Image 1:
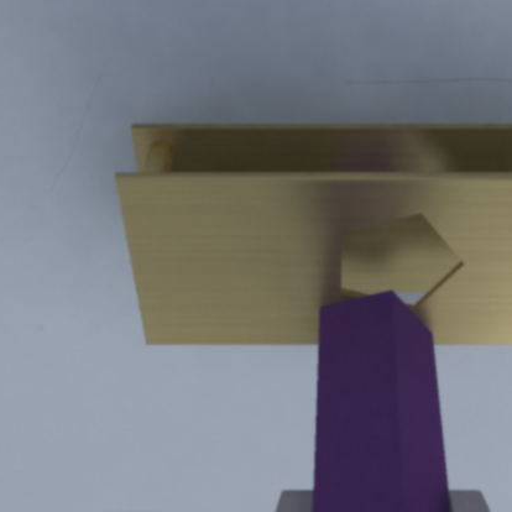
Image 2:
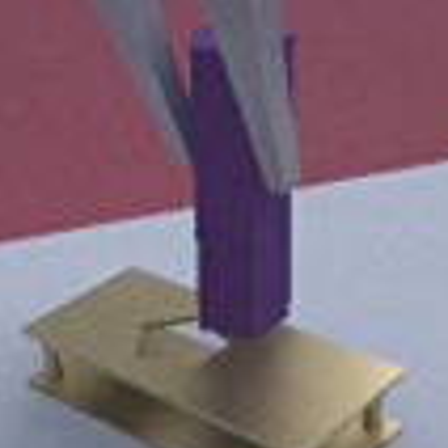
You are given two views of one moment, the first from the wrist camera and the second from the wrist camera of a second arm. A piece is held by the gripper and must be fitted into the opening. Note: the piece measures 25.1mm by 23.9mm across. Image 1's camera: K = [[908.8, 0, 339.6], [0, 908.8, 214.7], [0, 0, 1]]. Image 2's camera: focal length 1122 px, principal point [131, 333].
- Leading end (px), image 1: [370, 333]
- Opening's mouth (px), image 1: [396, 264]
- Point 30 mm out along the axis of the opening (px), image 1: [404, 378]
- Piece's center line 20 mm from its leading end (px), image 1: [372, 407]
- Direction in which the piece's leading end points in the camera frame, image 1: [0.01, -0.62, 0.79]
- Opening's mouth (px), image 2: [179, 340]
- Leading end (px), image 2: [240, 315]
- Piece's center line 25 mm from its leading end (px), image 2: [239, 231]
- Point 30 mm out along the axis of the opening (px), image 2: [174, 237]
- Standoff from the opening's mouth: 0.2 mm
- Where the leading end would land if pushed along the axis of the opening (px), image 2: [240, 316]
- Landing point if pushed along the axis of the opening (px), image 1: [370, 332]
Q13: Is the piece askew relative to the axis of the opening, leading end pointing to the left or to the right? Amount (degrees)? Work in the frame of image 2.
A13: 0°
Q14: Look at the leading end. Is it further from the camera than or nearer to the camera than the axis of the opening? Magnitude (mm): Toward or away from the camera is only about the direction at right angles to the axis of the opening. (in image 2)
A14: 11.5 mm further
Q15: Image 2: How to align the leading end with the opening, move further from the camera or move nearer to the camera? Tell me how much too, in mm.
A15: 11.5 mm nearer
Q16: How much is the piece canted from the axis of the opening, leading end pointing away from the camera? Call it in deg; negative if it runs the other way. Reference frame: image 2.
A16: 0
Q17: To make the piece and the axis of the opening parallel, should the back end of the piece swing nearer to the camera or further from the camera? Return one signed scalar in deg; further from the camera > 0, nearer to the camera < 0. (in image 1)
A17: 0
